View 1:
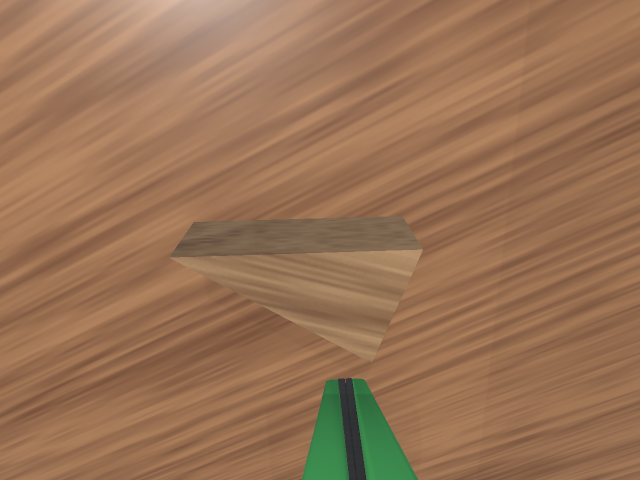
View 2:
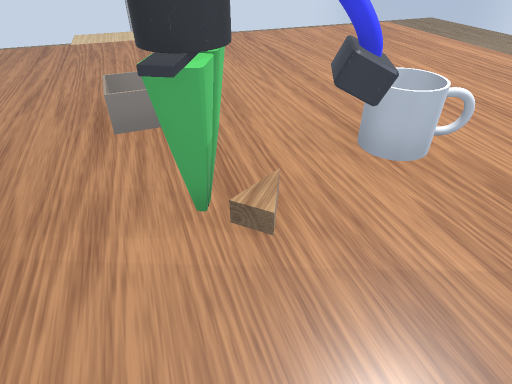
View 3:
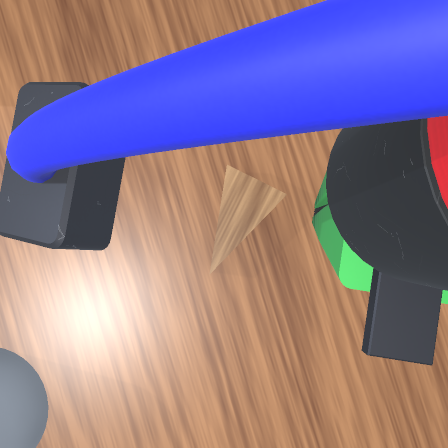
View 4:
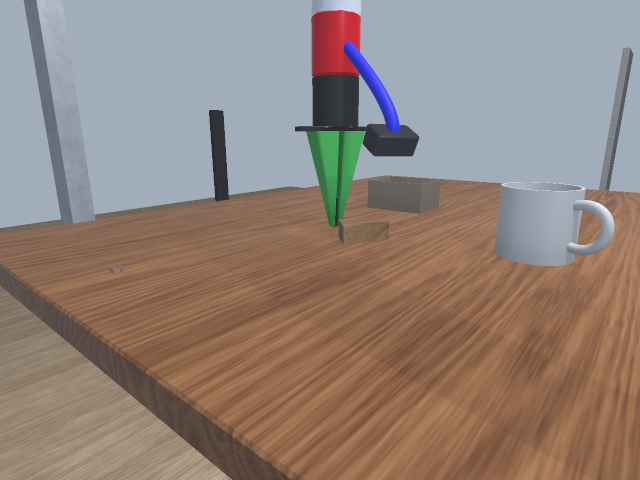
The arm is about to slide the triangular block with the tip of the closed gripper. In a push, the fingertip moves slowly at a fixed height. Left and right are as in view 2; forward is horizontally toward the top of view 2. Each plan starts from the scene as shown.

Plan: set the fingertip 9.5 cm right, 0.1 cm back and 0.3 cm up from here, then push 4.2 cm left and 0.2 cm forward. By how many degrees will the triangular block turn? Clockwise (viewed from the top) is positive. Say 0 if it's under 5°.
0

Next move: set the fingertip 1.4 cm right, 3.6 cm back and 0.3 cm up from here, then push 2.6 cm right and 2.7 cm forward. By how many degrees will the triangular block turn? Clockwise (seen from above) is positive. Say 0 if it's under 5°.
0

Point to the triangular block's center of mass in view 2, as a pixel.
(261, 203)

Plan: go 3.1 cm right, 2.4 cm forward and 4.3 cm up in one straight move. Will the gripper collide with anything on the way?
No

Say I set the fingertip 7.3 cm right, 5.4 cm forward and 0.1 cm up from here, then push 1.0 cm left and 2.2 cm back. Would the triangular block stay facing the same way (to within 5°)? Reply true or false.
true

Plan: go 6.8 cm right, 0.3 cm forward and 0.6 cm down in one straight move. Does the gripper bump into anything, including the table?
Yes

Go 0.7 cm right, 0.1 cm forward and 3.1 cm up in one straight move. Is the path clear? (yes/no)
yes

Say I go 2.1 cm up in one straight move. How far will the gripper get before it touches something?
All the way
